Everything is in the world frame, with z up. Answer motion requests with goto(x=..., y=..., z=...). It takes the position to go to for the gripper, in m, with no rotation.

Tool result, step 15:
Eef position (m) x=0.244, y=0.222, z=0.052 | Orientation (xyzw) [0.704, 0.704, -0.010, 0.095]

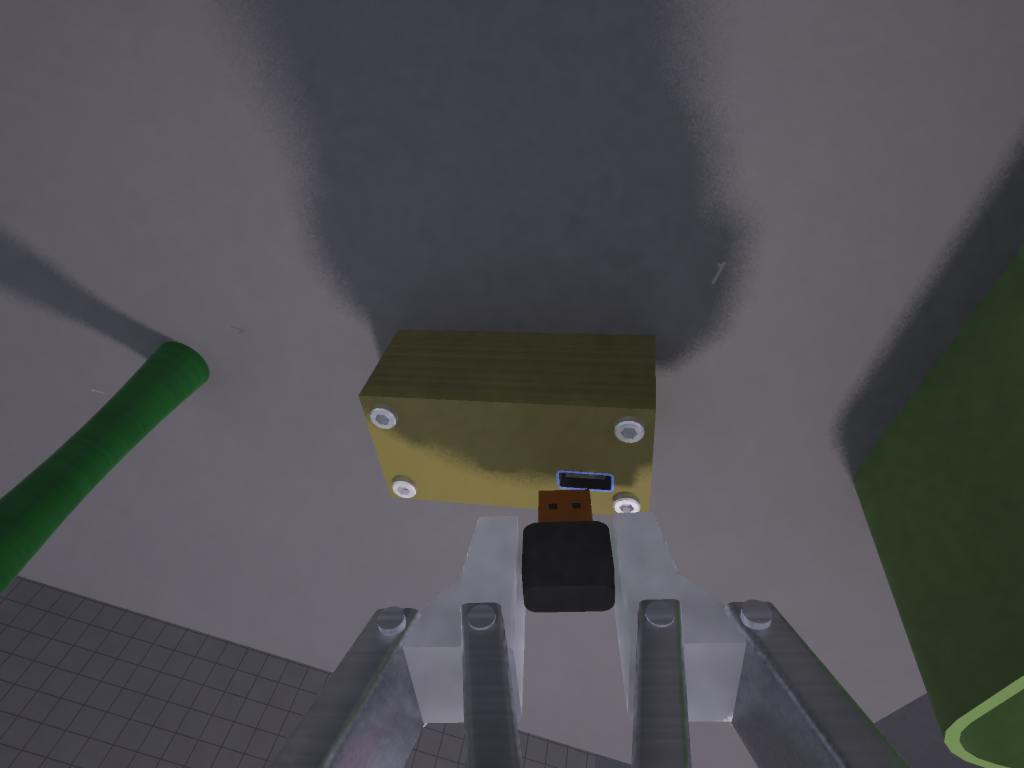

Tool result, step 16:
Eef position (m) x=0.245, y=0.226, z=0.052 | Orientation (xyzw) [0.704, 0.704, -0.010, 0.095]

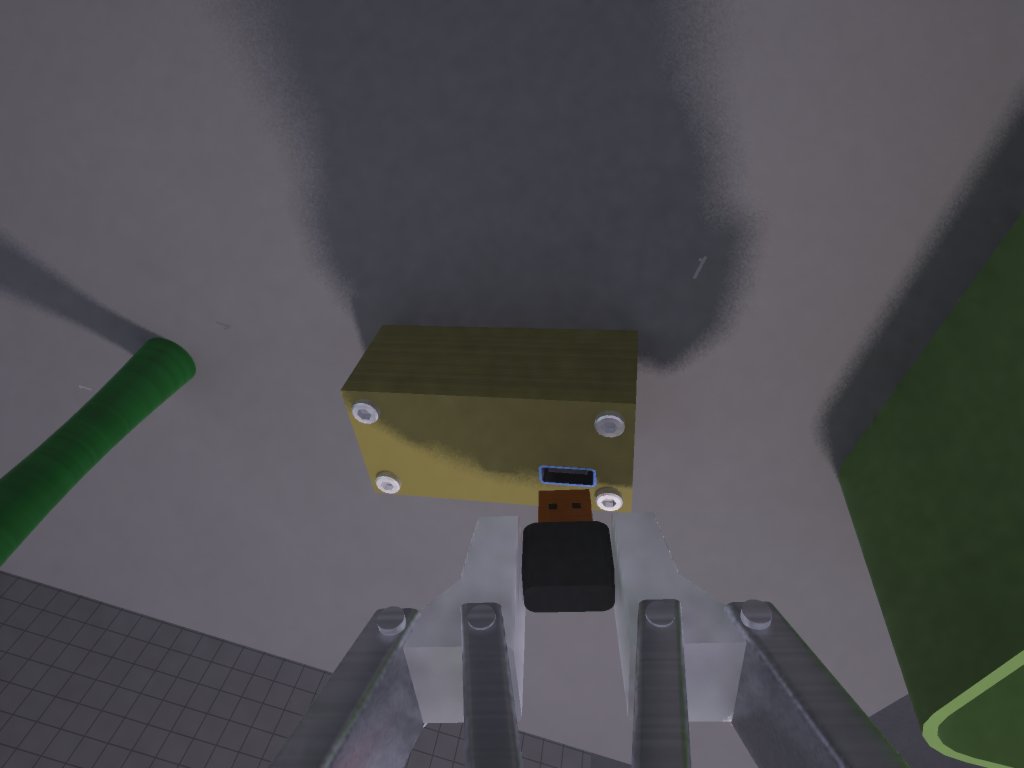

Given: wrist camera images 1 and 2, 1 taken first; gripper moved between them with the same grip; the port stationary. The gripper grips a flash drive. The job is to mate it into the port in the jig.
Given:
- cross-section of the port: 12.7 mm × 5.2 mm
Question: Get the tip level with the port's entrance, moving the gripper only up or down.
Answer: goto(x=0.245, y=0.226, z=0.045)
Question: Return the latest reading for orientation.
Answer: [0.704, 0.704, -0.010, 0.095]
